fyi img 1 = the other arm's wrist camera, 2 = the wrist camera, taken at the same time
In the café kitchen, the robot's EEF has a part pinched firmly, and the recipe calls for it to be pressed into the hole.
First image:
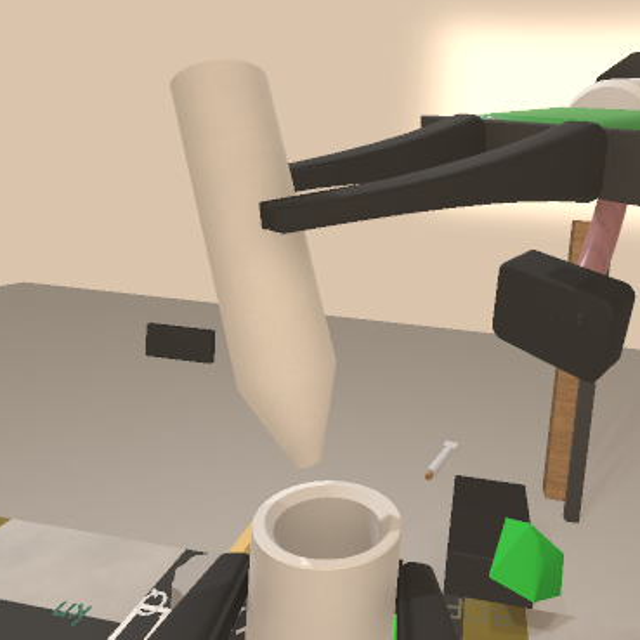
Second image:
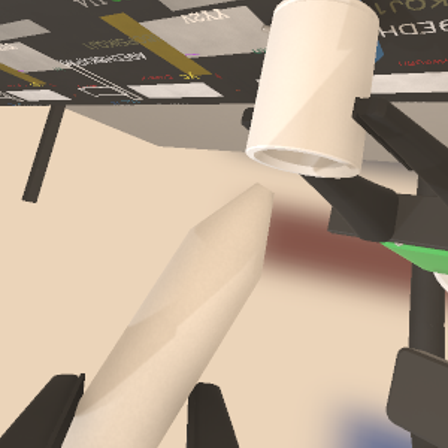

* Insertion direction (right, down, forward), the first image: [-0.08, 0.99, 0.08]
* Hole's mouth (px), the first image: [329, 517]
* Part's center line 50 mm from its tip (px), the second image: [163, 351]
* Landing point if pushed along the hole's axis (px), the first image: [306, 500]
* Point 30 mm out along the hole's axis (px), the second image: [283, 273]
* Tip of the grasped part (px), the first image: [308, 463]
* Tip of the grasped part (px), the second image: [265, 188]

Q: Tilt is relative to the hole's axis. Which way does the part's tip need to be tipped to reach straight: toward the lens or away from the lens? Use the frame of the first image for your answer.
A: Away from the lens, by 13°.
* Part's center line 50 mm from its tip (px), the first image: [259, 253]
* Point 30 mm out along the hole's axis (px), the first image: [338, 384]
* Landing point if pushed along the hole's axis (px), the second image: [271, 157]

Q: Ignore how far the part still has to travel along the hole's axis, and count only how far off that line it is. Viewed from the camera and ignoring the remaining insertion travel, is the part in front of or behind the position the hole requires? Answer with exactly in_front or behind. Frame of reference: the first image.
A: behind

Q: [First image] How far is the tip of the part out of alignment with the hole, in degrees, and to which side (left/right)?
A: 18 degrees, right

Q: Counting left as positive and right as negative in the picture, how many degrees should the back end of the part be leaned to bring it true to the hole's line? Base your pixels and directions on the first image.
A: -18°

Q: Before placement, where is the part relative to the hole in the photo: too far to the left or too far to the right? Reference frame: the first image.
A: It's too far to the left.

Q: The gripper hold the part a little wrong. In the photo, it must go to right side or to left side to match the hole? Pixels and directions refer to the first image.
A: Right side
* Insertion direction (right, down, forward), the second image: [0.21, -0.94, 0.27]
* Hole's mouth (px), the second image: [301, 163]

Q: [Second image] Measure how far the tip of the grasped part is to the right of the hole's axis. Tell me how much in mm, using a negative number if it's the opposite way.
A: -8.5

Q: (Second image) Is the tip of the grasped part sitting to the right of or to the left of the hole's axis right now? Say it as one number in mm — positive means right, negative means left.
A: -8.5
